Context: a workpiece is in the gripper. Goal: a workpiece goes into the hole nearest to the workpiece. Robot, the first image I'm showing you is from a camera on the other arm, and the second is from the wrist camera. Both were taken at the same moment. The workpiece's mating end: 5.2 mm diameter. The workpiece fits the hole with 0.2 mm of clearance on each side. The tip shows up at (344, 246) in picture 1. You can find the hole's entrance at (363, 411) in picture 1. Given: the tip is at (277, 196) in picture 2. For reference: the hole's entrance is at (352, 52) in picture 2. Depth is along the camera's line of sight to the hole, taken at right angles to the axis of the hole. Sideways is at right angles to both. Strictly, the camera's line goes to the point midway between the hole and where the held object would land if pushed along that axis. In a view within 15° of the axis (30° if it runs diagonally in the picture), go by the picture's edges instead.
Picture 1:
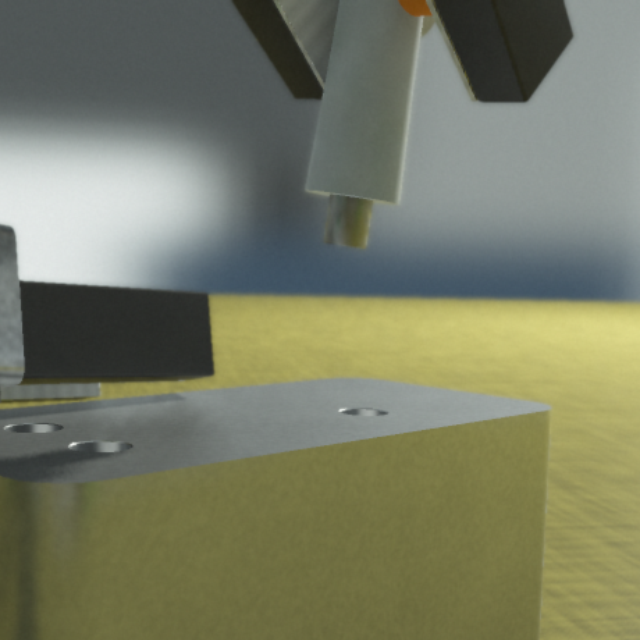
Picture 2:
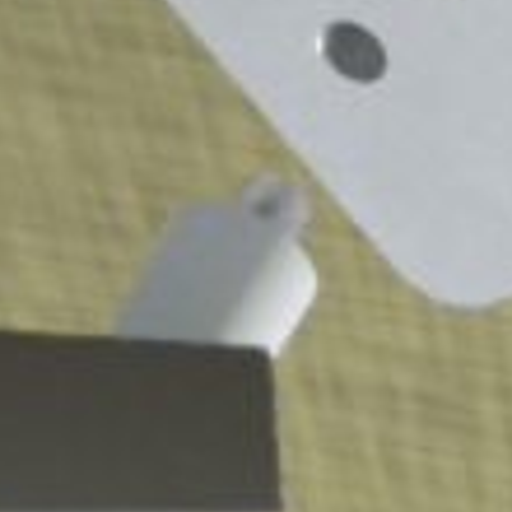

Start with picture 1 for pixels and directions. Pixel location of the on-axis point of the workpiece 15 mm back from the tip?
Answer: (364, 117)
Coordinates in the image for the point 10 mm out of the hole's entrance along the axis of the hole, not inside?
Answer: (366, 326)
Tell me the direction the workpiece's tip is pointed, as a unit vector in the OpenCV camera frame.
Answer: [-0.15, 0.98, 0.10]
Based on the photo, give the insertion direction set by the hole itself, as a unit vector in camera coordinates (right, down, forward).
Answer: [-0.03, 1.00, 0.10]
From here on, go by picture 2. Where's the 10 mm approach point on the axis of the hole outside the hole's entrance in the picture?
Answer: (297, 133)
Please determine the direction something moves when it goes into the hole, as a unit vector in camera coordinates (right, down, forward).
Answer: [0.38, -0.71, 0.59]
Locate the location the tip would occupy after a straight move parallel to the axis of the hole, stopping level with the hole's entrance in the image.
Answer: (386, 34)
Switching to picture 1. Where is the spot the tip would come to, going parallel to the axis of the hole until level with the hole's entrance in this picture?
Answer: (339, 407)
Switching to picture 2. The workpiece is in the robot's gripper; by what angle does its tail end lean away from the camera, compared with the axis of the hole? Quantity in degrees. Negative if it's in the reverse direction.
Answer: 7
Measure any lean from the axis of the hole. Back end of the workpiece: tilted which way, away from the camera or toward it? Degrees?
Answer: Away from the camera, 7°
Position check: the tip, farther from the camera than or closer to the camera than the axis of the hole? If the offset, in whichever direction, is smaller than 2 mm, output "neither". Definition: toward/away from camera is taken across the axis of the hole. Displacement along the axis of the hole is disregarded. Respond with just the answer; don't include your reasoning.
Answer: Closer
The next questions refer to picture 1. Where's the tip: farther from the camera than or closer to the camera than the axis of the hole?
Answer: Farther
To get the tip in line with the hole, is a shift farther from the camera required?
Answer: No
